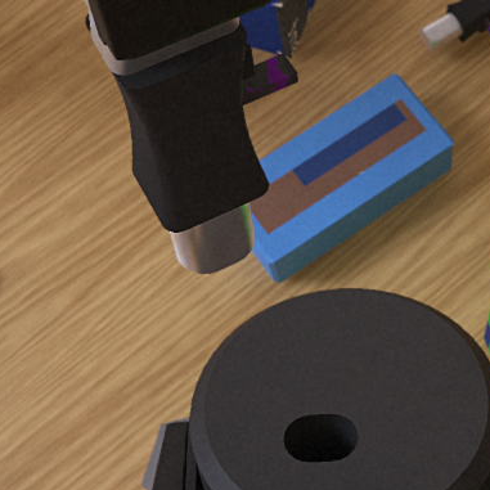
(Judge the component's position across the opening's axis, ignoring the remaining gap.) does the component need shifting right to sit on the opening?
yes
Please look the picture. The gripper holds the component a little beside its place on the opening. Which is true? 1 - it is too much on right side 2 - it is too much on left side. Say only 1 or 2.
2
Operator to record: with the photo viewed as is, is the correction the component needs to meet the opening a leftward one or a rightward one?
Rightward
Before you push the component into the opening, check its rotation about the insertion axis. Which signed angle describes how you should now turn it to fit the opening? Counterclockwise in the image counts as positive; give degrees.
-26°
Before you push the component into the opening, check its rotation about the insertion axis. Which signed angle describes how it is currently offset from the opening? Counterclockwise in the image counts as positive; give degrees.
+26°
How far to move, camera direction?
9.1 mm toward the camera.
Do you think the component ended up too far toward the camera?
No
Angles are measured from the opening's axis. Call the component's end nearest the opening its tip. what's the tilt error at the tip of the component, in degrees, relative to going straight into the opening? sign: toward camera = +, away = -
-7°
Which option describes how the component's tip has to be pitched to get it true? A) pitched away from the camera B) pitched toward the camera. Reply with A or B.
B
